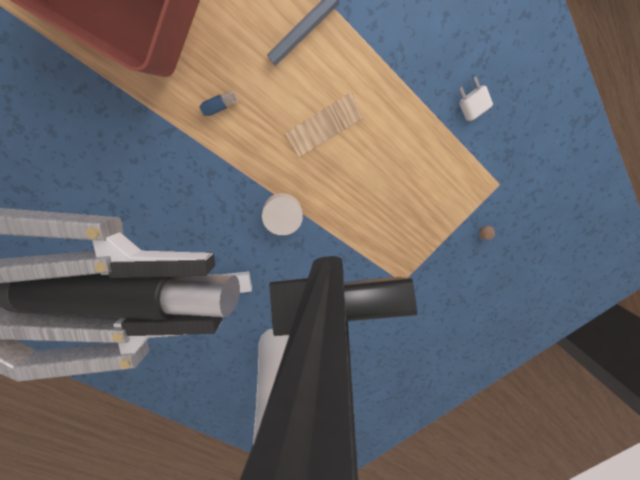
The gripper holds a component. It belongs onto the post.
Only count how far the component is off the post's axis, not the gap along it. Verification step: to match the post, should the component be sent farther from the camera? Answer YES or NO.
YES
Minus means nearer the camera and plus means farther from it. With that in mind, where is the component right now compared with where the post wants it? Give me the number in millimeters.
-7.2 mm
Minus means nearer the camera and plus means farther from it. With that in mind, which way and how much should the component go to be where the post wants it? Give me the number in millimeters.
+7.2 mm
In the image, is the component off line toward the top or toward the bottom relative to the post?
Toward the bottom
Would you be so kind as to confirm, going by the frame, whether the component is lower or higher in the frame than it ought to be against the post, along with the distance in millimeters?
Lower, 3.4 mm
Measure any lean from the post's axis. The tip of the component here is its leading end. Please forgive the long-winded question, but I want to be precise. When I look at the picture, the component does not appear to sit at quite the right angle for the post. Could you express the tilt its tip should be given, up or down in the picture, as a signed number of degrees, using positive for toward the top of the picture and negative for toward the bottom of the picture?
+8°
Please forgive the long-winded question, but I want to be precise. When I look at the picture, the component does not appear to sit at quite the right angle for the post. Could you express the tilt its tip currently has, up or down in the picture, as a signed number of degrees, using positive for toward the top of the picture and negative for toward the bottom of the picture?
-8°
